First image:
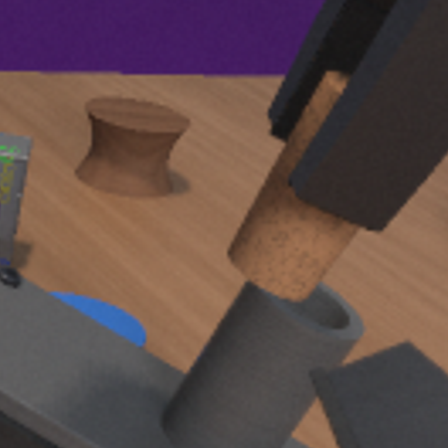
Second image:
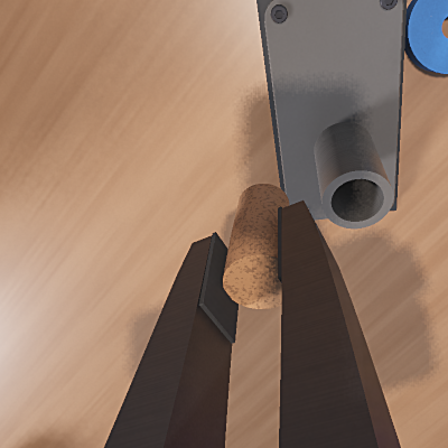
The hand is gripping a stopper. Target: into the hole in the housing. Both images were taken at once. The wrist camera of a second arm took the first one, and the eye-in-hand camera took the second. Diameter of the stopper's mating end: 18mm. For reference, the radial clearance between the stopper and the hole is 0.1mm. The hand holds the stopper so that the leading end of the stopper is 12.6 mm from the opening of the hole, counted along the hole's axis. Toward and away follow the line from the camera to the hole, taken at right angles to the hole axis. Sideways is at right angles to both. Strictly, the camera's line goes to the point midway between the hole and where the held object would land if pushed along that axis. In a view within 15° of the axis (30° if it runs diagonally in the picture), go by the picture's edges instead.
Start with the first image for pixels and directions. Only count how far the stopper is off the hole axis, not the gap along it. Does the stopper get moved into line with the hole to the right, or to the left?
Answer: right
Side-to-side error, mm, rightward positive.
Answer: -9.0 mm
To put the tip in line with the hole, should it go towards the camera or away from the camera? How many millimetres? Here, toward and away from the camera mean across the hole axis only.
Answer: Away, 31.6 mm
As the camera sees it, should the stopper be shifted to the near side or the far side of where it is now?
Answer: the far side
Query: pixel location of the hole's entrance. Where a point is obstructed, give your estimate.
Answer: [308, 300]
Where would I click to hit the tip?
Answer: [268, 271]
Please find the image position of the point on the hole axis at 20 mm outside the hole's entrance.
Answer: [365, 215]
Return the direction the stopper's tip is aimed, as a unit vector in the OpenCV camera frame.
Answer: [-0.39, 0.74, 0.56]
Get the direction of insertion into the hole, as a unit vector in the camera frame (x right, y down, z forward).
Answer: [-0.39, 0.74, 0.56]
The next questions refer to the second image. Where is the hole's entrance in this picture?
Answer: [357, 201]
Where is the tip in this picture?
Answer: [263, 204]
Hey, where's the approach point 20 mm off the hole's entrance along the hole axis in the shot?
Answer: [367, 238]
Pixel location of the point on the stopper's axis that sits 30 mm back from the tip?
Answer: [261, 272]
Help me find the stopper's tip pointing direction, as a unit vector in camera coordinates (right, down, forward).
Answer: [0.01, -0.56, 0.83]
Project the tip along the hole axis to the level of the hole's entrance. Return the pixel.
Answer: [264, 183]
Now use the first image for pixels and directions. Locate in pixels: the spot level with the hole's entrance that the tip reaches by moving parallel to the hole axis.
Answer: [231, 328]
